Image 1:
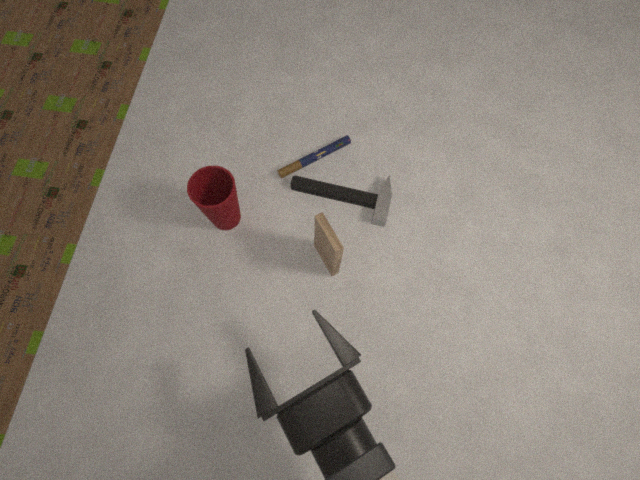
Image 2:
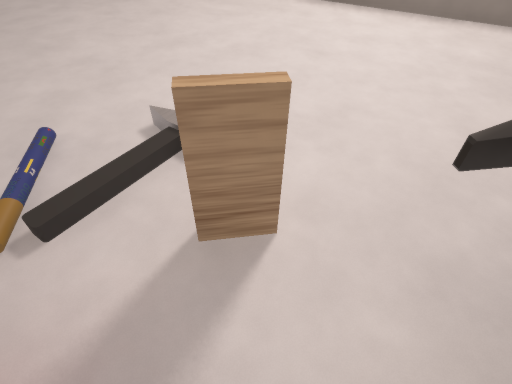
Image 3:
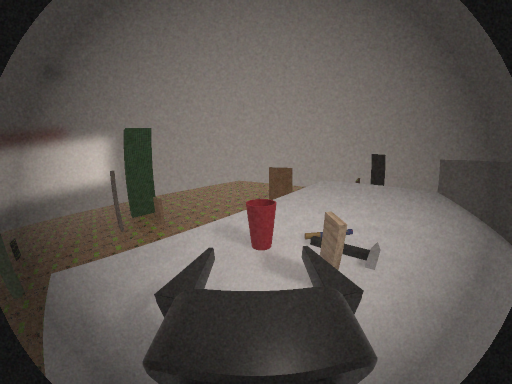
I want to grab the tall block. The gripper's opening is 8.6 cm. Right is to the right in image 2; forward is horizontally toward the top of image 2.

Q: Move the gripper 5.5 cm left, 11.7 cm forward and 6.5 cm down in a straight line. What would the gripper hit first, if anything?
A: Nothing
